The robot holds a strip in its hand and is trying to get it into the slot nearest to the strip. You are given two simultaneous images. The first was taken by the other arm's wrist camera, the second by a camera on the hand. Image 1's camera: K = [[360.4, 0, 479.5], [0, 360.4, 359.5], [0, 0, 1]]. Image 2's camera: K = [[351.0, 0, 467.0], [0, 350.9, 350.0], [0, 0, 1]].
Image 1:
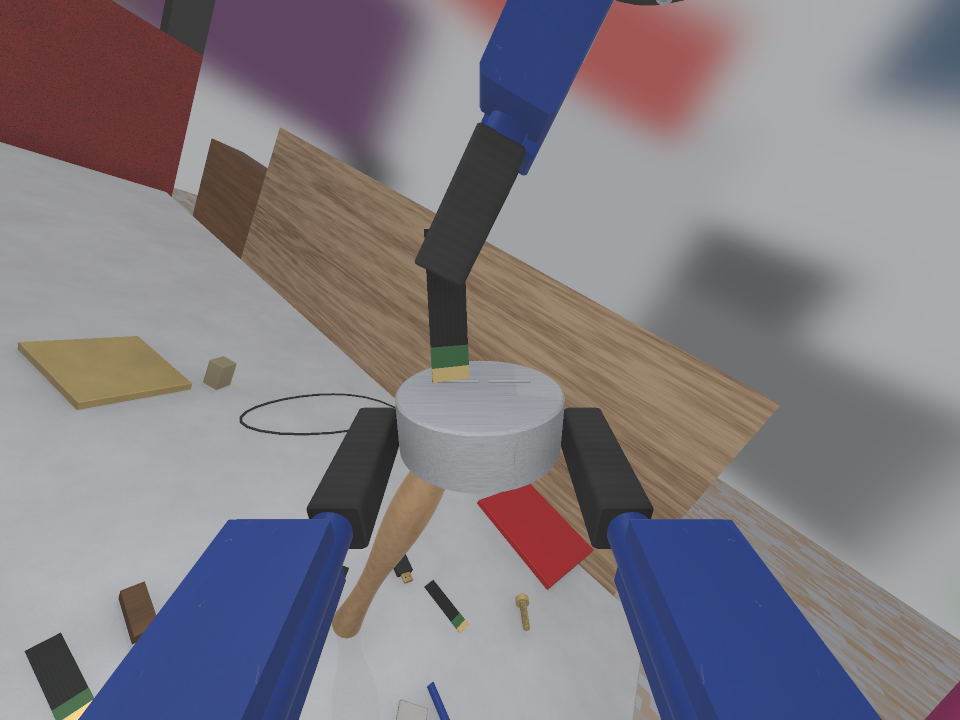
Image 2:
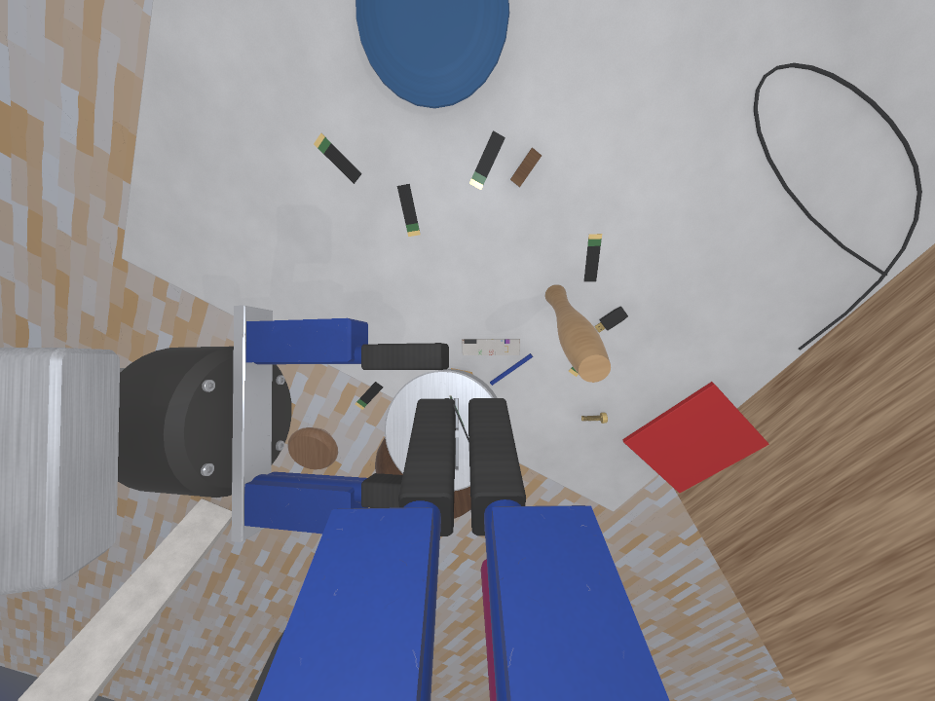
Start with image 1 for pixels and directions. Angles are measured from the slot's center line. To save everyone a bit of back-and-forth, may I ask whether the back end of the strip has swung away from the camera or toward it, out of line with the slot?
Away
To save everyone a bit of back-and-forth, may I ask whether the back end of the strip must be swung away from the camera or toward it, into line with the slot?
Toward
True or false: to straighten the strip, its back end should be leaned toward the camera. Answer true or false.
true
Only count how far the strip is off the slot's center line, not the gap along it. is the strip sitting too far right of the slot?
no
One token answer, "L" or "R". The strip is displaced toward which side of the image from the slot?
L
